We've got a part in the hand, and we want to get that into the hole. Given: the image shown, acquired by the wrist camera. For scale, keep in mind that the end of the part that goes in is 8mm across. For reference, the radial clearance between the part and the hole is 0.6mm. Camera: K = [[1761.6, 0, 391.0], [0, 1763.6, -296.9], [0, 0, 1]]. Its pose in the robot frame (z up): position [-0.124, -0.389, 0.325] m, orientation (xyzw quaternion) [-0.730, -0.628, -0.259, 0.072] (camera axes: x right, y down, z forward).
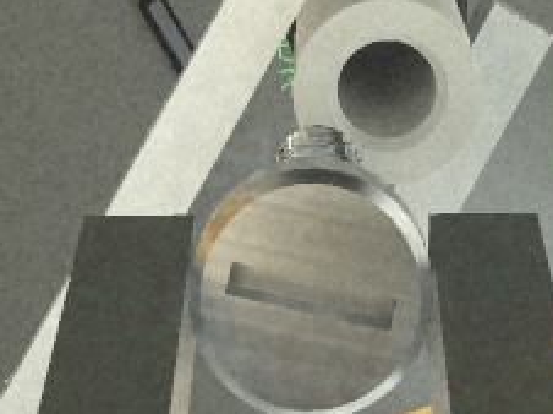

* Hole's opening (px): (387, 92)
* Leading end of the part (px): (317, 169)
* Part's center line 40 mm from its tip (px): (312, 265)
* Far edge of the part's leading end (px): (320, 213)
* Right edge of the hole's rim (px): (437, 88)
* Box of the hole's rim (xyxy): [337, 42, 437, 141]
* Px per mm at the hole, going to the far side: 10.9
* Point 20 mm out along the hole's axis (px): (397, 161)
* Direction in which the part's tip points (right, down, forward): [-0.03, 0.10, 0.99]
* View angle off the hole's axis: 16 degrees
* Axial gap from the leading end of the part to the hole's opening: 3.4 mm
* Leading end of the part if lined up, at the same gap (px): (388, 102)
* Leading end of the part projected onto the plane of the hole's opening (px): (317, 157)

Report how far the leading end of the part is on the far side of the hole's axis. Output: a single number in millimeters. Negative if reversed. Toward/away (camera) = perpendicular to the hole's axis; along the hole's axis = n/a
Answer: +5.5

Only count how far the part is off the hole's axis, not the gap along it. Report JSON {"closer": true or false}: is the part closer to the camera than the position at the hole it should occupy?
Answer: {"closer": false}

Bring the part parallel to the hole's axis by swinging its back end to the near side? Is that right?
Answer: No

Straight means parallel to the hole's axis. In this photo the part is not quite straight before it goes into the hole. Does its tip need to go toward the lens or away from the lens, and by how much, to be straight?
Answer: Toward the lens, 9°

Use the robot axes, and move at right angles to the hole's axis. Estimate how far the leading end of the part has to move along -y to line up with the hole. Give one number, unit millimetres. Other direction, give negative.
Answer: -6.7

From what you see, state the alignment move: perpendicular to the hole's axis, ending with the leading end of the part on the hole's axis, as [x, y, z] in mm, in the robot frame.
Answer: [-5.2, 6.7, 1.7]

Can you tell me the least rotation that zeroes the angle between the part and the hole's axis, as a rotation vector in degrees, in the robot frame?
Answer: [0, 8, 4]

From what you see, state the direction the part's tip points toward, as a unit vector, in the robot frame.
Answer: [0.38, 0.38, -0.84]
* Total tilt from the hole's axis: 9 degrees
